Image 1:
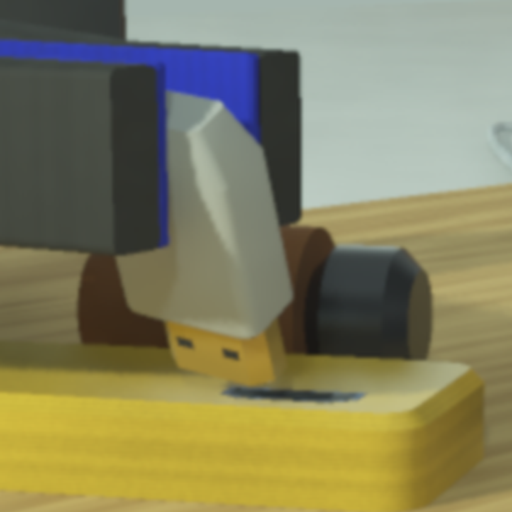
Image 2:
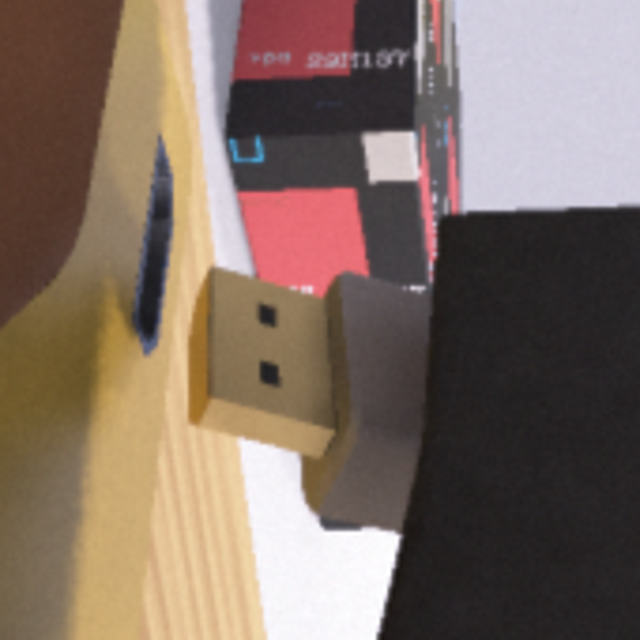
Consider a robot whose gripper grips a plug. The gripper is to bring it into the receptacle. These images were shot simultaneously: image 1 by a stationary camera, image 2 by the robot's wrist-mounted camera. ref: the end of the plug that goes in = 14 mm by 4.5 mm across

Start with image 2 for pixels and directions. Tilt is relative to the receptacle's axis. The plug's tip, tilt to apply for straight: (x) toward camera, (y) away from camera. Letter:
y

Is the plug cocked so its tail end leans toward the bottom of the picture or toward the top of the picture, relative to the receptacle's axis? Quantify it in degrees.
Down, 17.4°

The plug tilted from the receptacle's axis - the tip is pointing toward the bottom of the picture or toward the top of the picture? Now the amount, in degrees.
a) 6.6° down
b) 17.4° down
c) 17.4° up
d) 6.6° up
c

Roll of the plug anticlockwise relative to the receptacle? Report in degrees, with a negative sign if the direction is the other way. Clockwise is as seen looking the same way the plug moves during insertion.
-16.9

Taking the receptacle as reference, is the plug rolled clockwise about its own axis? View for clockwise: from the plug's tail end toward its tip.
Yes
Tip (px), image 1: [225, 366]
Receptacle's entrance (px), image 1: [291, 395]
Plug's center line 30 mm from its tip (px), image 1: [174, 146]
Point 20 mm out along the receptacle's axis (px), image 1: [289, 220]
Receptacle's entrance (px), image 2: [156, 252]
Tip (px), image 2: [197, 351]
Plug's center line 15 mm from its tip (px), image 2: [401, 407]
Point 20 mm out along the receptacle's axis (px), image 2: [443, 242]
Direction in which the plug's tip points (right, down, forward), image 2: [-0.90, -0.29, -0.34]
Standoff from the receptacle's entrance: 3.3 mm
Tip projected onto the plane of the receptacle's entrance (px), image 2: [150, 352]
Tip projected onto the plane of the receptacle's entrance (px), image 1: [226, 395]

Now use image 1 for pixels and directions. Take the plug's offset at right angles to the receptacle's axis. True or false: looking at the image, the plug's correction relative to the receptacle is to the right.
True

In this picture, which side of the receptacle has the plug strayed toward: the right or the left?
It has strayed toward the left.
